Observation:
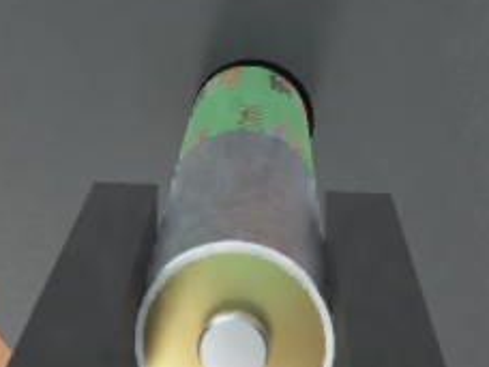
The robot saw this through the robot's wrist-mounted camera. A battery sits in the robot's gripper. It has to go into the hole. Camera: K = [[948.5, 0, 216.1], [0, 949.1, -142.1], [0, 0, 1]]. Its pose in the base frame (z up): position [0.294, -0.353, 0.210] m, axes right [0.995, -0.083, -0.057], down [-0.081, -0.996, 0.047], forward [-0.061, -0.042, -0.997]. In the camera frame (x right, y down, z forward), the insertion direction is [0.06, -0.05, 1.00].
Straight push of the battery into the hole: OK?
Yes. It's lined up and straight, so guide it straight in.
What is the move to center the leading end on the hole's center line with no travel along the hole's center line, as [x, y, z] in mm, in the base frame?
[0.5, 0.0, 0.0]
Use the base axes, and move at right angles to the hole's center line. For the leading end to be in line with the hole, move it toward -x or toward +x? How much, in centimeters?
+x, 0.1 cm
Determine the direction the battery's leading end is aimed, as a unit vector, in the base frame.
[0.00, -0.02, -1.00]
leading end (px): (249,122)
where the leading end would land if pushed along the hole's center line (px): (249,120)
